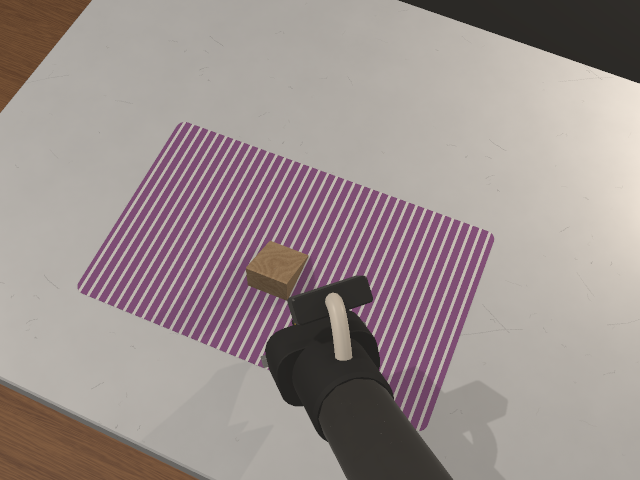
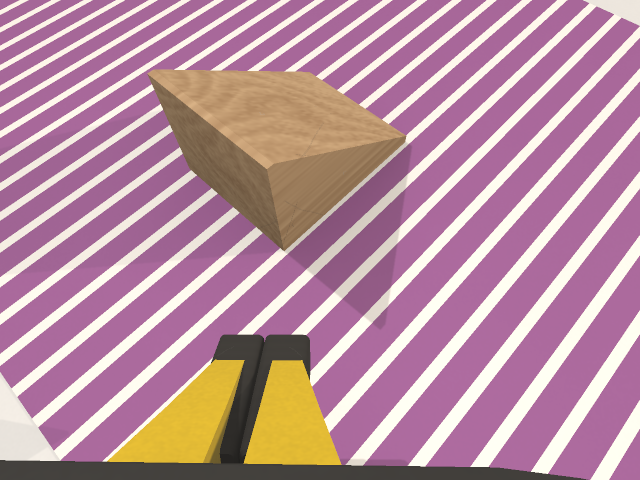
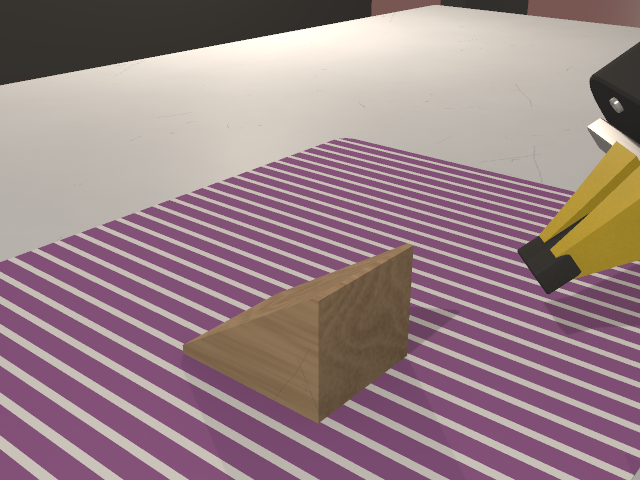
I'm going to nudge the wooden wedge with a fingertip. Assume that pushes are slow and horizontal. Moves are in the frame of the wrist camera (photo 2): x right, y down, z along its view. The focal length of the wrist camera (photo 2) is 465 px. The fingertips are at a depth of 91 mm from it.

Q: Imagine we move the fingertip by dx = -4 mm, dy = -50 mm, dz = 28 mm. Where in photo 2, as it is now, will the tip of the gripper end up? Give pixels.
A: [261, 128]

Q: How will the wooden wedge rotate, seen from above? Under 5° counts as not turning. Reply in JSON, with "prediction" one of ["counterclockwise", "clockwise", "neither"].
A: {"prediction": "neither"}

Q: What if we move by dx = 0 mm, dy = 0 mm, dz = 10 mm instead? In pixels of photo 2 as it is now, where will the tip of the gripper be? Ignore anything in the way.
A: [271, 342]

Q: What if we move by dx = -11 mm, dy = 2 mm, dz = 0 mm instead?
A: [207, 363]
